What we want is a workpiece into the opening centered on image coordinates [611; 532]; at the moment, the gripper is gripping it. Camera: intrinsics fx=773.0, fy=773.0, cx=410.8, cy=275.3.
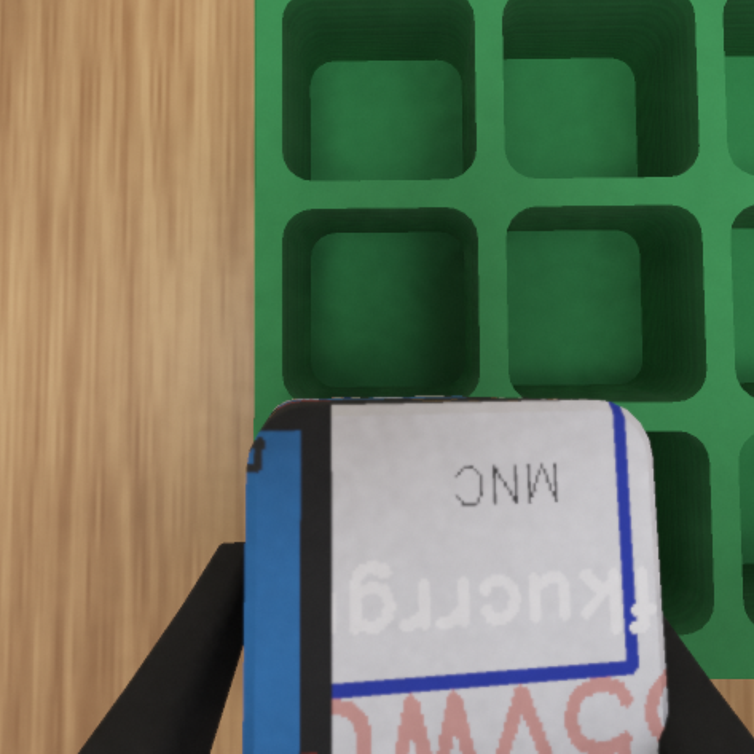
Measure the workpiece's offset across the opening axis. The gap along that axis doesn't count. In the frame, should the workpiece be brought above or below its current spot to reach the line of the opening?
Below

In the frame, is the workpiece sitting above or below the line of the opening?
Above

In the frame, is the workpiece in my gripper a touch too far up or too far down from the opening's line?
up

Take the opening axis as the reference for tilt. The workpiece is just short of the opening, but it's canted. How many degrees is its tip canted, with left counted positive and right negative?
+9°

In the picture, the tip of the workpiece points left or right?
left

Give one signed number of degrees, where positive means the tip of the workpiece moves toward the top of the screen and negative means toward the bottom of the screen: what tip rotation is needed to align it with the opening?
5

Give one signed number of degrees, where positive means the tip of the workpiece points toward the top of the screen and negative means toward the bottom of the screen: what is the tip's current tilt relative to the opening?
-5

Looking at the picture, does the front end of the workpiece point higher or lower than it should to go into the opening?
lower

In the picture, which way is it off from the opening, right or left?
left

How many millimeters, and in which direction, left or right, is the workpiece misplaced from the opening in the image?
43 mm, left

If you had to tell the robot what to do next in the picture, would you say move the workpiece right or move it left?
I'd say move it right.
